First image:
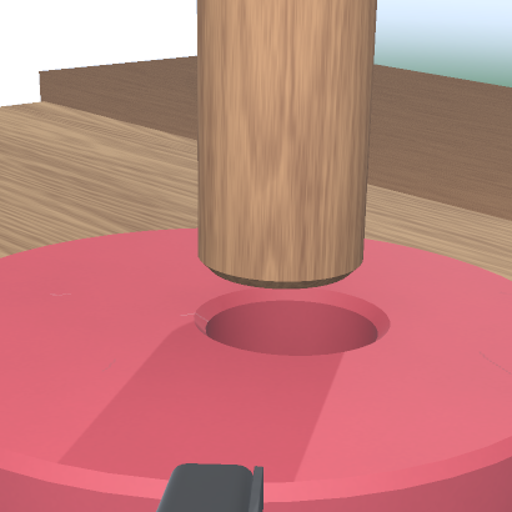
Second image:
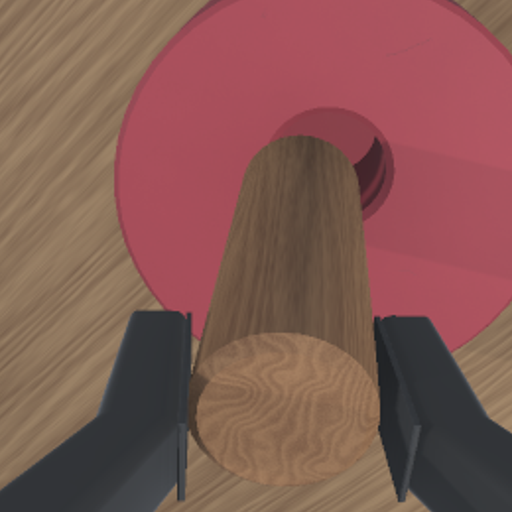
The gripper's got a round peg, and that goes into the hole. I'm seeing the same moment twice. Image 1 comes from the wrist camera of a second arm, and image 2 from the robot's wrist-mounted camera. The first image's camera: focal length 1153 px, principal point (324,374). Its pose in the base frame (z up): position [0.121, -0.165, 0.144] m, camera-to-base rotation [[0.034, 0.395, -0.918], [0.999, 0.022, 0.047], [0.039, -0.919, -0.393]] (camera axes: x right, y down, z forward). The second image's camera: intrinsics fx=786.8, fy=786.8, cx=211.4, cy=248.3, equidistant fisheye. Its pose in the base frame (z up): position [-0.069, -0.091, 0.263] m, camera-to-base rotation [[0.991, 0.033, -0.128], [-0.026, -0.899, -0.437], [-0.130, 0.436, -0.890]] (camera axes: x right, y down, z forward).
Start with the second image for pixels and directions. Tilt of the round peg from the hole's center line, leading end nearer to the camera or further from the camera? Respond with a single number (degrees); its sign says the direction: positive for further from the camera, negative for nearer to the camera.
0
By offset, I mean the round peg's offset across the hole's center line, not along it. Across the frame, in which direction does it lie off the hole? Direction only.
left
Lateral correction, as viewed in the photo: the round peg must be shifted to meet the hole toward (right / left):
Right
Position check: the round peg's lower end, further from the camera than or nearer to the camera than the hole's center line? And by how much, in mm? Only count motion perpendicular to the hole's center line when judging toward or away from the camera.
2 mm further
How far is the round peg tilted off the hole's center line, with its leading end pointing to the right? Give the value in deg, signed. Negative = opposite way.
0
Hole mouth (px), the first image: (292,318)
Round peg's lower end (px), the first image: (280,266)
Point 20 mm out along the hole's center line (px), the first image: (295,205)
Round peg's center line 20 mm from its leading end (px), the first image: (283,152)
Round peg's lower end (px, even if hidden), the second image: (300,188)
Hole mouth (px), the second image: (328,170)
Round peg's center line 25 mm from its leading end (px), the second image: (297,229)
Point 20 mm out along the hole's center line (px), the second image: (329,200)
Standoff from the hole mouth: 7 mm
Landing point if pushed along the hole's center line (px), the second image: (301,177)
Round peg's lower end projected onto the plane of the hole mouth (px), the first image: (279,304)
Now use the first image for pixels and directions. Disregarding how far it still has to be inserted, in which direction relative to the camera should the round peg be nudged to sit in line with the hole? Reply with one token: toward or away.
toward
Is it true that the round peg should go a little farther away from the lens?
No
